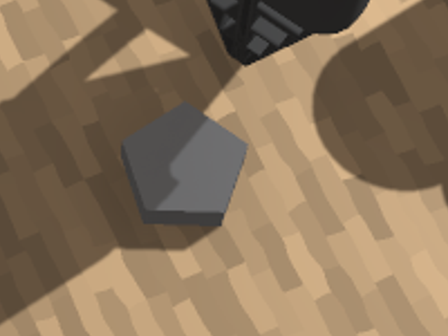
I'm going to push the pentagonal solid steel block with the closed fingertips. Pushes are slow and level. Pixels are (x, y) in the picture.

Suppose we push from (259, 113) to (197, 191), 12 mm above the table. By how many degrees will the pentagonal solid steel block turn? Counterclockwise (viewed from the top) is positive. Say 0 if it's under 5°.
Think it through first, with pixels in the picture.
In the picture, it goes mostly down.
The center of mass is at (183, 168).
The push's line passes right of the center of mass.
Pushing down, right of the center of mass, turns it clockwise.
Answer: -30
